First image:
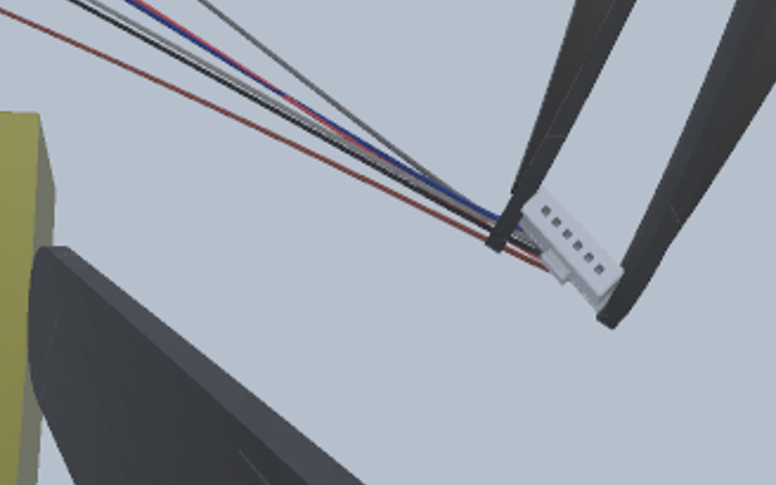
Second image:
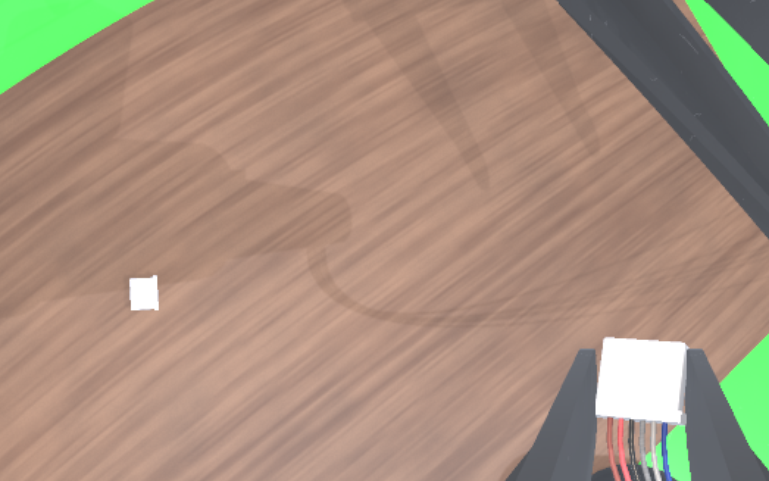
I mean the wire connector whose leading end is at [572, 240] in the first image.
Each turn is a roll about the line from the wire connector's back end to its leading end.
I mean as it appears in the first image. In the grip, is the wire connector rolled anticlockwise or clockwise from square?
Clockwise
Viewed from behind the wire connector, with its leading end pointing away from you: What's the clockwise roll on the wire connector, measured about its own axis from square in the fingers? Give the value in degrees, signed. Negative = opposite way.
-15
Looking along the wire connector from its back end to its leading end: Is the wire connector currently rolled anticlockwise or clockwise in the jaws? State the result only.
Anticlockwise
